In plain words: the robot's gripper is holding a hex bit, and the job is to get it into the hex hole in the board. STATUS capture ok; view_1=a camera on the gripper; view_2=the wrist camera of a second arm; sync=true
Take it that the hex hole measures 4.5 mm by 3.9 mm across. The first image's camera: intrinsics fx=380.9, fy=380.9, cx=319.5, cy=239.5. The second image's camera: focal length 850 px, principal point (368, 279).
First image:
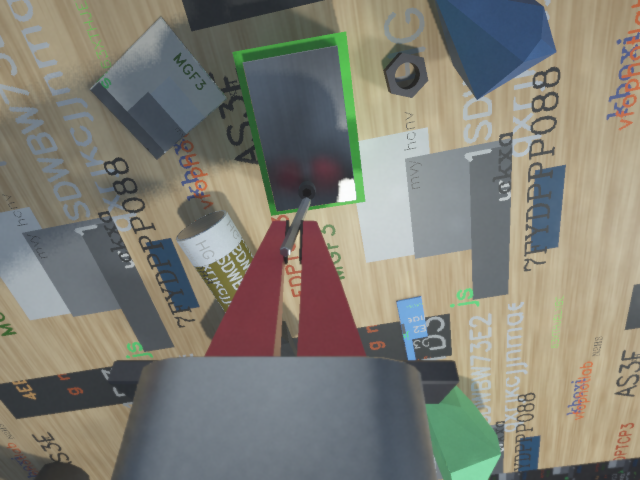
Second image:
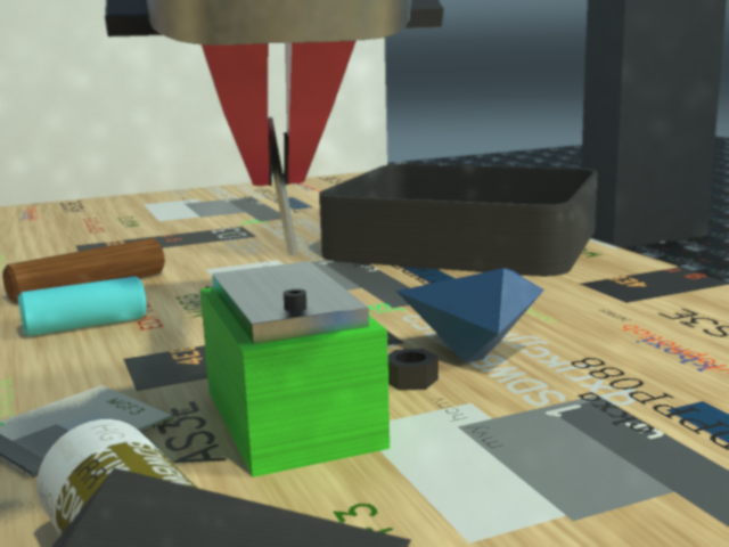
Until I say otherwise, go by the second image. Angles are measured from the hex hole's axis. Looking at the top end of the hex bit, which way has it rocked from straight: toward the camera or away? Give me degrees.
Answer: Toward the camera, 2°
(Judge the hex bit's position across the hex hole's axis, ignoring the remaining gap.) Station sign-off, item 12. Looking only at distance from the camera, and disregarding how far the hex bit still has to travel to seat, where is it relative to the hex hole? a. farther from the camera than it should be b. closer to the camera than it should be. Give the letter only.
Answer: a
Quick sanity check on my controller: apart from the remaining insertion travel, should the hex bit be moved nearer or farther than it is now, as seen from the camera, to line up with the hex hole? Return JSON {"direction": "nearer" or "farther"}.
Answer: {"direction": "nearer"}
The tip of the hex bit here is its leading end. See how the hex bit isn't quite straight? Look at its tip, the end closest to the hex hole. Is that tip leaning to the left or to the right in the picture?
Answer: Right
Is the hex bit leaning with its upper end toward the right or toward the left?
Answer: Its upper end is leaning toward the left.
